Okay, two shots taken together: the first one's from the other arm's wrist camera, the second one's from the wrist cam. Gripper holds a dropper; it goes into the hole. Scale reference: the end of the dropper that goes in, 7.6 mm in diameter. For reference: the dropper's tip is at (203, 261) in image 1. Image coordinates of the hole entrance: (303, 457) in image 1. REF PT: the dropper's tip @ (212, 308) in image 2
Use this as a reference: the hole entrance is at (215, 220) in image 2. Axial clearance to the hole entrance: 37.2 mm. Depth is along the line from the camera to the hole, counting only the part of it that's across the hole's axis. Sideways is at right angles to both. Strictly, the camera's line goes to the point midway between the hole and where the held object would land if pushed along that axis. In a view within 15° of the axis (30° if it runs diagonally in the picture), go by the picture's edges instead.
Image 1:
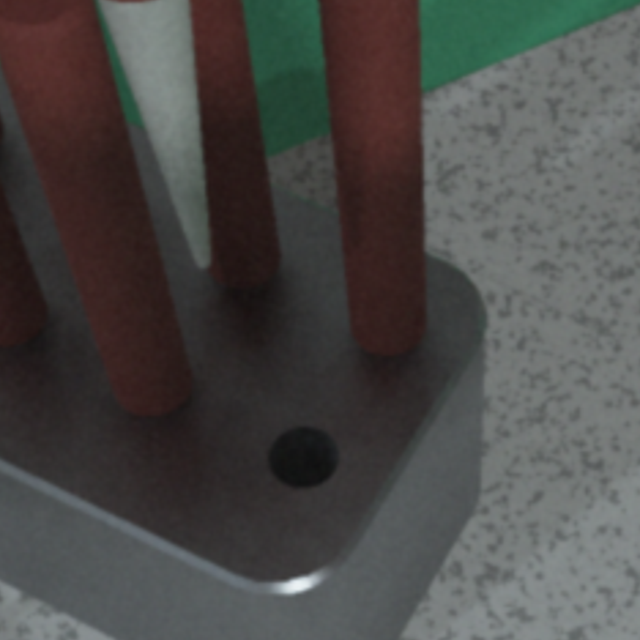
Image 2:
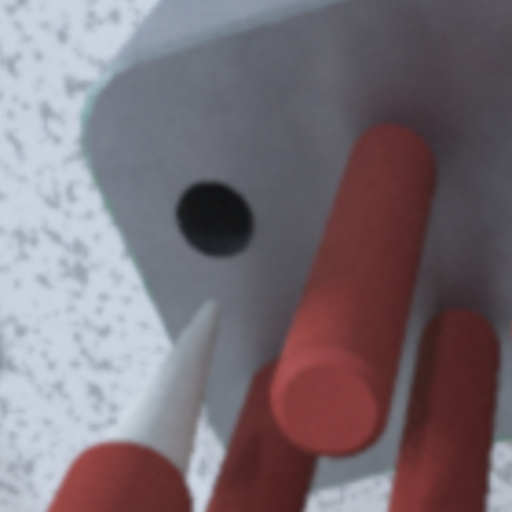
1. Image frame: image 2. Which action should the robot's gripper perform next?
Shift the dropper 3.2 mm left and 6.4 mm farther from the camera. Then push it straight in.
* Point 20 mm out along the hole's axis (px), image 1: (289, 367)
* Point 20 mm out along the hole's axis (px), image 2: (184, 284)
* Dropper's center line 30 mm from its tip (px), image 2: (153, 443)
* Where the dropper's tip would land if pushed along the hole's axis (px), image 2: (266, 184)
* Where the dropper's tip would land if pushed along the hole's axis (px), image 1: (245, 446)
